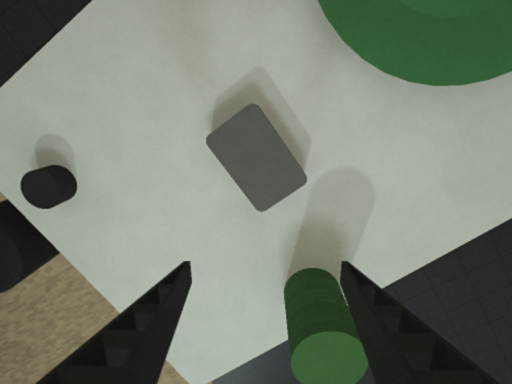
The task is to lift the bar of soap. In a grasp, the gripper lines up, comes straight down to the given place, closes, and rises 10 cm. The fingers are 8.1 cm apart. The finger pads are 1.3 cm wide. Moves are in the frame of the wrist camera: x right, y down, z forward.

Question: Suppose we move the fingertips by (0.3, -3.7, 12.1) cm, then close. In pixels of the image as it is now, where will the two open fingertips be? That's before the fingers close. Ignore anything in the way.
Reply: (222, 199) and (307, 198)

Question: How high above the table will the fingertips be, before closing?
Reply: 1.4 cm

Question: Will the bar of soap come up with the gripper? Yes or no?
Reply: No

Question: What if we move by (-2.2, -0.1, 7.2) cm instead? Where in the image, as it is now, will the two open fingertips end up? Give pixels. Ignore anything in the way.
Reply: (184, 246) and (286, 246)

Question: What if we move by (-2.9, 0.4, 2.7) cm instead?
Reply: (155, 265) and (282, 266)

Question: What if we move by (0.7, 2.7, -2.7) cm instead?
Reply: (193, 347) and (374, 349)

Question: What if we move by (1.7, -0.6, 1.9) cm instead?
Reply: (225, 253) and (358, 253)

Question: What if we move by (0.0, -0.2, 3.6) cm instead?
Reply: (203, 253) and (324, 253)

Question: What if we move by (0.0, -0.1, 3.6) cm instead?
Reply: (203, 256) and (324, 256)

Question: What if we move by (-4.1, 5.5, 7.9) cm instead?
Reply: (162, 312) and (261, 313)
